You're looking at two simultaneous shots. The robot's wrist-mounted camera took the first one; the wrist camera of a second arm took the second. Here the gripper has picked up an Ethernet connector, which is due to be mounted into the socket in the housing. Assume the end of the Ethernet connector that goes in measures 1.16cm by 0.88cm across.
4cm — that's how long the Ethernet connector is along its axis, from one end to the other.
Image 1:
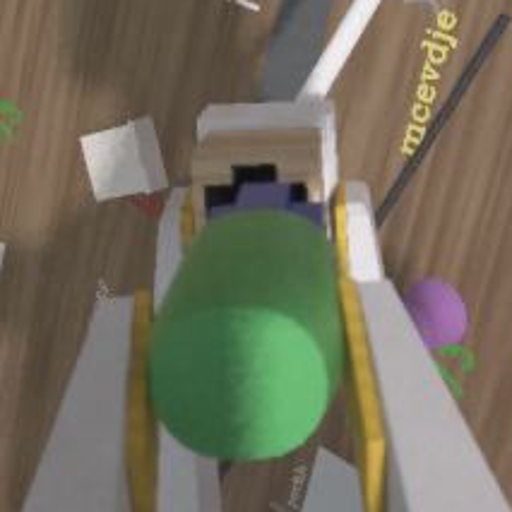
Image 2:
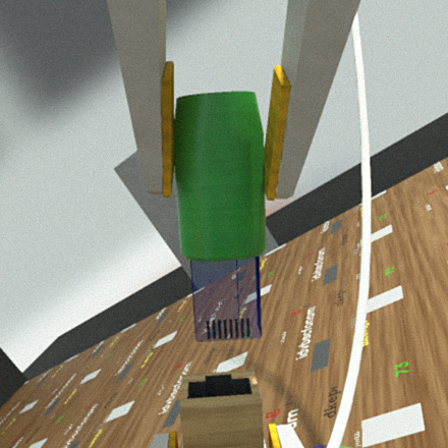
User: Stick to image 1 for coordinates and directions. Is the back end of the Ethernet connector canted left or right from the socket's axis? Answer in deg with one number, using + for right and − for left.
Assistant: 1
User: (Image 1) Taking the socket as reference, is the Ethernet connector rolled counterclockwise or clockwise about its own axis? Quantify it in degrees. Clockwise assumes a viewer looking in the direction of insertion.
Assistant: Counterclockwise, 1°
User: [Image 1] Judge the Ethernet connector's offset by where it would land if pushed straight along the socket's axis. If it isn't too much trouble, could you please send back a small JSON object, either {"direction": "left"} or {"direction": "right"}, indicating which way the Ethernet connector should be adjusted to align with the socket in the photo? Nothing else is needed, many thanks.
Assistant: {"direction": "left"}
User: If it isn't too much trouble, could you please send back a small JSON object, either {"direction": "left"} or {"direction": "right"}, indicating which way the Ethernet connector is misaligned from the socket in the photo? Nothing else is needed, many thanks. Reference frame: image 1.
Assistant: {"direction": "right"}
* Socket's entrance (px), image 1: (256, 213)
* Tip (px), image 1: (269, 234)
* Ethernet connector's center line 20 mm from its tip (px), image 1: (257, 294)
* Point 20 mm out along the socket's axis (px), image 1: (239, 262)
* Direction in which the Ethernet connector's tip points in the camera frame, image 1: [0.09, -0.05, 0.99]
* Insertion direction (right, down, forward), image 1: [0.11, -0.04, 0.99]
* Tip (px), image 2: (227, 334)
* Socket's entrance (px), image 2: (219, 387)
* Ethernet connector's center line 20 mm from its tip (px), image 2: (222, 224)
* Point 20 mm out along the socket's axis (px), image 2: (211, 285)
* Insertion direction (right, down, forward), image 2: [0.08, 0.95, 0.29]
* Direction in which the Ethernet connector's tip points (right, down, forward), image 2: [0.06, 0.95, 0.29]
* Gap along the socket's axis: 10.6 mm
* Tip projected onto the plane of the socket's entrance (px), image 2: (231, 386)
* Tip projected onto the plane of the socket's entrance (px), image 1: (276, 210)
